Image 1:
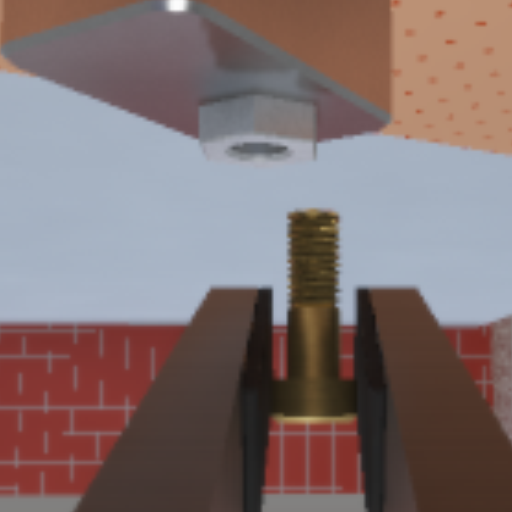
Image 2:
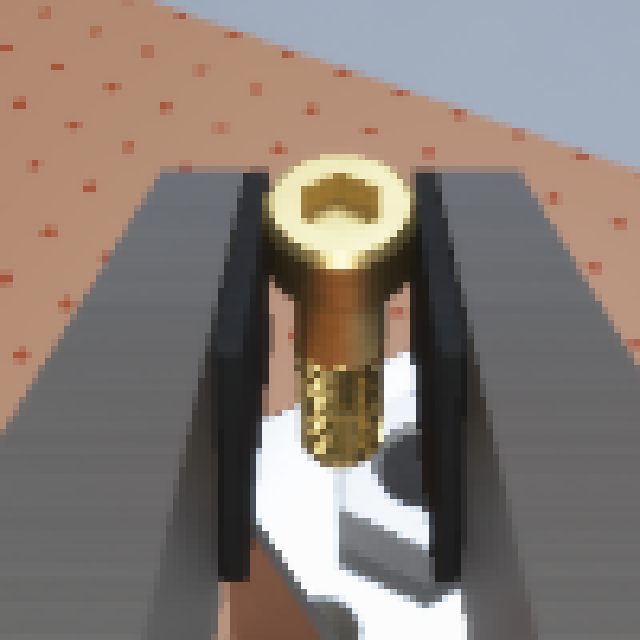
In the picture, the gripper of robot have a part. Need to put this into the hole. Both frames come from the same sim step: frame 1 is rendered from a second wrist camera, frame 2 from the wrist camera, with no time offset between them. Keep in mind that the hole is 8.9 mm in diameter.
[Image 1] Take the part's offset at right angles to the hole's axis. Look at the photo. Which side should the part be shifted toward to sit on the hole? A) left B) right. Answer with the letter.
A
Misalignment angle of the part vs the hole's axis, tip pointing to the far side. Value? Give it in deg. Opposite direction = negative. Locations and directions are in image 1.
0
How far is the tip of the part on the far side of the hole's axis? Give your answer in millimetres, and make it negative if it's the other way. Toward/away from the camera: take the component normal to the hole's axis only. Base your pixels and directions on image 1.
-5.0
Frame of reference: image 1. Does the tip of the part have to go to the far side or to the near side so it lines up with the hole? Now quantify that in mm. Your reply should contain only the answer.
Far side, 5.0 mm
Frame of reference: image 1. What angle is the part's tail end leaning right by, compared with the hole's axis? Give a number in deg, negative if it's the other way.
0
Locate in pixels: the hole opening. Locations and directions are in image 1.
(259, 152)
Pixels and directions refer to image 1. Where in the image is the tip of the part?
(313, 214)
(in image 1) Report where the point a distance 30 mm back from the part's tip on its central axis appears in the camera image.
(313, 420)
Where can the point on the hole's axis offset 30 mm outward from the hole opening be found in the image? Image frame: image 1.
(257, 346)
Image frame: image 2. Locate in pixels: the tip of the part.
(340, 436)
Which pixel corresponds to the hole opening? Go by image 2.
(425, 464)
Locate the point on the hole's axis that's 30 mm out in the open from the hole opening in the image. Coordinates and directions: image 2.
(438, 254)
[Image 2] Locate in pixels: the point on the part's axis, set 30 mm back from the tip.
(340, 204)
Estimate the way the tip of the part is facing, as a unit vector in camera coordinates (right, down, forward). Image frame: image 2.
[0.00, 0.74, 0.68]
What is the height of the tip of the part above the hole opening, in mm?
10.8 mm
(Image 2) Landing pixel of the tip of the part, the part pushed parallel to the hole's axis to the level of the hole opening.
(340, 505)
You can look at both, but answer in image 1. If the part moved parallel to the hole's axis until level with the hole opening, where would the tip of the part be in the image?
(313, 143)
